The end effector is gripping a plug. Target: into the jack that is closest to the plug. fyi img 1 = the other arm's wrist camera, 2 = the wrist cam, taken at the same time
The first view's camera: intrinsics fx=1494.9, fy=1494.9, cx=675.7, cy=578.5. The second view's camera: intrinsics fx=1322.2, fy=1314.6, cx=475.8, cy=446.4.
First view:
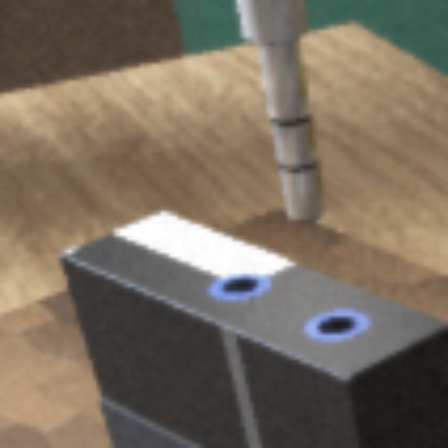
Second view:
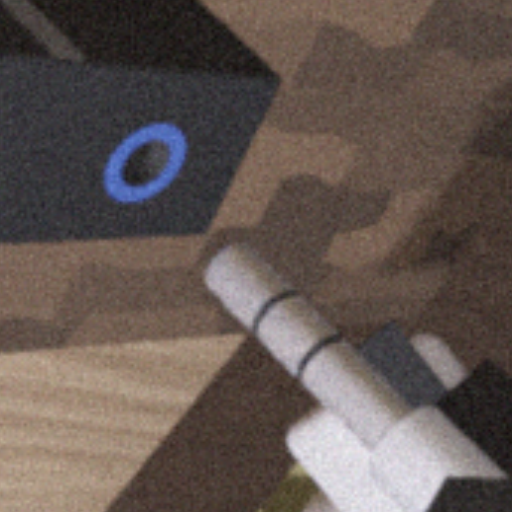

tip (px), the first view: (308, 217)
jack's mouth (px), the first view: (337, 325)
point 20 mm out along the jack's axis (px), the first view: (316, 215)
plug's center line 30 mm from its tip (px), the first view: (276, 32)
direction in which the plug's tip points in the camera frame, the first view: [0.02, 0.80, 0.59]
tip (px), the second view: (224, 261)
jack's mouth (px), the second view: (145, 163)
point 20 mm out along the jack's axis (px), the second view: (249, 271)
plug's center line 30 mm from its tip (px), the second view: (403, 442)
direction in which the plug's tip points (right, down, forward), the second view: [-0.67, -0.67, 0.32]
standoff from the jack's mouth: 19 mm
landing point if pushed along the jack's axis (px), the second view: (126, 159)
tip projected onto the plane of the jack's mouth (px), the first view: (327, 319)

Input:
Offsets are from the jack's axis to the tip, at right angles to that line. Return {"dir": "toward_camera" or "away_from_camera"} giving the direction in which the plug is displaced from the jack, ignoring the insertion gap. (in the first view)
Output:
{"dir": "away_from_camera"}

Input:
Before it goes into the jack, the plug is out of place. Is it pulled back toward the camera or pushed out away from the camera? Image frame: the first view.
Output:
Pushed out

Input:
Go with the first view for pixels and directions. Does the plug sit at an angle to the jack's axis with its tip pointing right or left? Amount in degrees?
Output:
left, 0.9 degrees

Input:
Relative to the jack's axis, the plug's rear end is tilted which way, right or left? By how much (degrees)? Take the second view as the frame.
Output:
right, 0.9 degrees

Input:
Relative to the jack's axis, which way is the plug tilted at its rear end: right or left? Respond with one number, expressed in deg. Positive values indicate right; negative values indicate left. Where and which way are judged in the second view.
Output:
0.9

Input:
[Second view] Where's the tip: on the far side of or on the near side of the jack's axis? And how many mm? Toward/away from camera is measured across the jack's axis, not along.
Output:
near side, 3 mm

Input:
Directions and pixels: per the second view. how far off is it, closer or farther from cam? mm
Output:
closer, 3 mm

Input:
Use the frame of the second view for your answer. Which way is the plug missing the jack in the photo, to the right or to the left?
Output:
It's missing it to the left.

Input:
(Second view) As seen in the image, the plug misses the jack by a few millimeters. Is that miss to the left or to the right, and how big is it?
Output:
To the left, 1 mm
